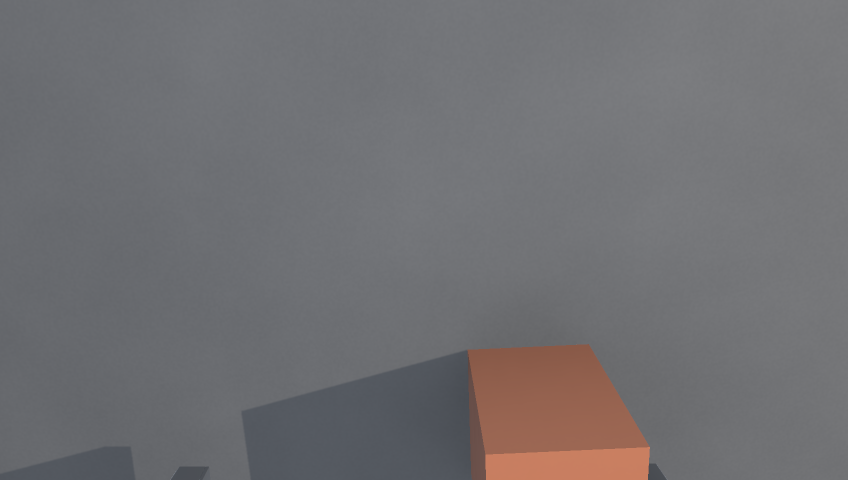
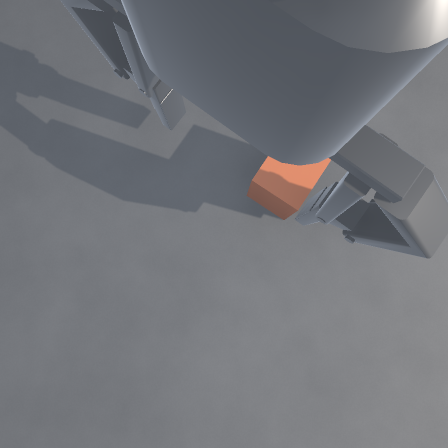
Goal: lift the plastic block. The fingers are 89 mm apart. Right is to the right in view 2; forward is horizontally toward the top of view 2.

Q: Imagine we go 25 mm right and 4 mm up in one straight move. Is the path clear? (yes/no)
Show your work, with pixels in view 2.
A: Path of the gripper's tip: [239, 164] to [283, 162]
Height above the table: 19 mm to 23 mm
Nothing is in the way.
Answer: yes
